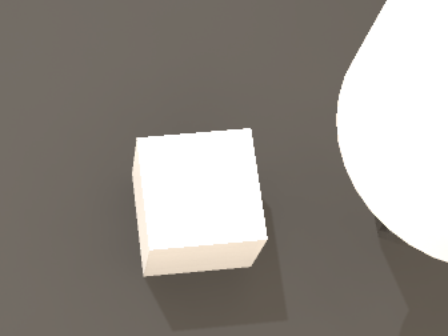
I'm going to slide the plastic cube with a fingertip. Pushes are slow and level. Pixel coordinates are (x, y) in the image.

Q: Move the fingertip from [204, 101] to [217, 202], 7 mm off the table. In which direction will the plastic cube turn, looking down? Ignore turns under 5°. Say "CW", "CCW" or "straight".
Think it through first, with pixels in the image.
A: In the image, it goes mostly down.
The center of mass is at [195, 204]. Projected to the push's height, it's at [192, 213].
The push's line passes right of the center of mass.
Pushing down, right of the center of mass, turns it clockwise.
Answer: CW
